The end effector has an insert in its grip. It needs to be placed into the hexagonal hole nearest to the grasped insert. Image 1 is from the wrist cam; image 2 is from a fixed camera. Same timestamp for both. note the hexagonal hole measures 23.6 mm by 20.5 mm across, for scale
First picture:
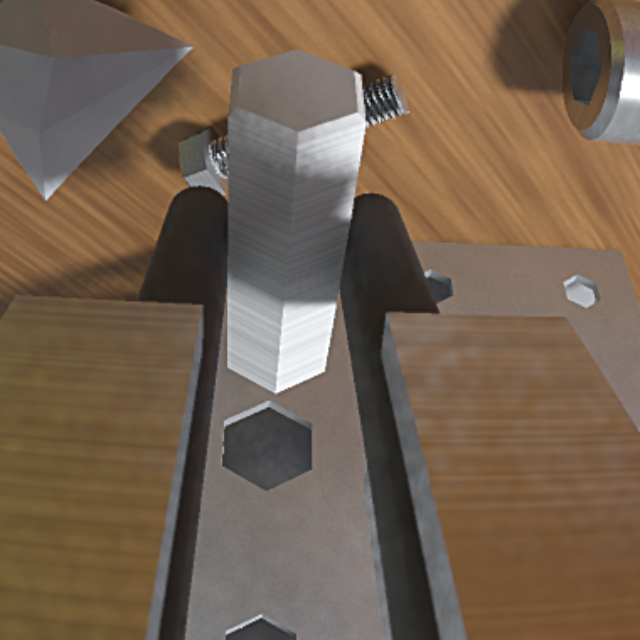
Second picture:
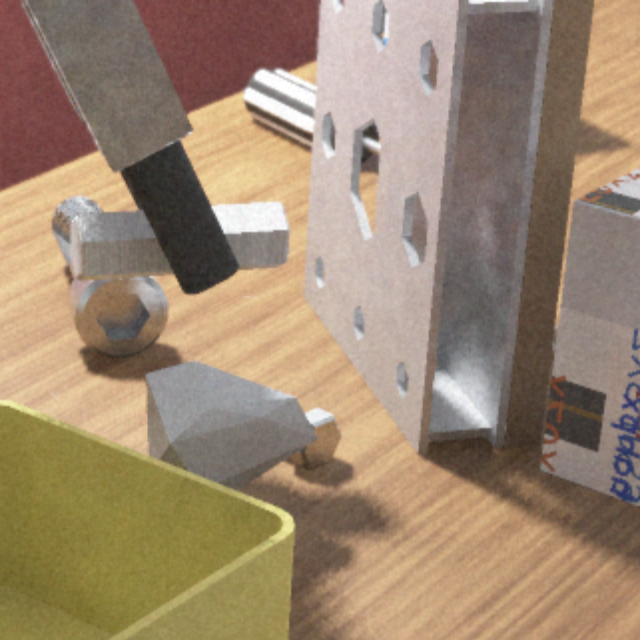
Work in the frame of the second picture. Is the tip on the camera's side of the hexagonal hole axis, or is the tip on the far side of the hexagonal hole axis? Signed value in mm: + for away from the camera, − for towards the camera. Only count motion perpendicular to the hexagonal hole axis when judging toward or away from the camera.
-0.4
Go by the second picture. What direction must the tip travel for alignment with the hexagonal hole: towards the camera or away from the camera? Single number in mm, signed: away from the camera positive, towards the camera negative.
0.4
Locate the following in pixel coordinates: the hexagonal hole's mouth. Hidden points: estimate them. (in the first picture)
(267, 444)
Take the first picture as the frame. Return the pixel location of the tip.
(276, 349)
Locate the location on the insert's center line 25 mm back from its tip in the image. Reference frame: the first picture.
(283, 263)
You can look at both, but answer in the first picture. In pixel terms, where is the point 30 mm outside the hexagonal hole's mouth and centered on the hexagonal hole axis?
(273, 374)
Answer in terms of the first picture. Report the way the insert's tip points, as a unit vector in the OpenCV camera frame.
[-0.02, 0.67, 0.74]
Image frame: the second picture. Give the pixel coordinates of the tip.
(281, 234)
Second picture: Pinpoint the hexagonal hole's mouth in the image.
(414, 229)
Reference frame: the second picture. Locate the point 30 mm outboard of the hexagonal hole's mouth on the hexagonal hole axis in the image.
(316, 236)
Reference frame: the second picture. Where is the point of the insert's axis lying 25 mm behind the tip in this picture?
(197, 240)
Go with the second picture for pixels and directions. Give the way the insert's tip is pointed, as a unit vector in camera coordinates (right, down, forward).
[0.98, -0.09, 0.20]
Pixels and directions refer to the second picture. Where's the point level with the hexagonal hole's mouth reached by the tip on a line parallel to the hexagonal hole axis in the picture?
(415, 225)
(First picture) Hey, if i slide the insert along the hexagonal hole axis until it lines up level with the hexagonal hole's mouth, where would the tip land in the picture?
(268, 449)
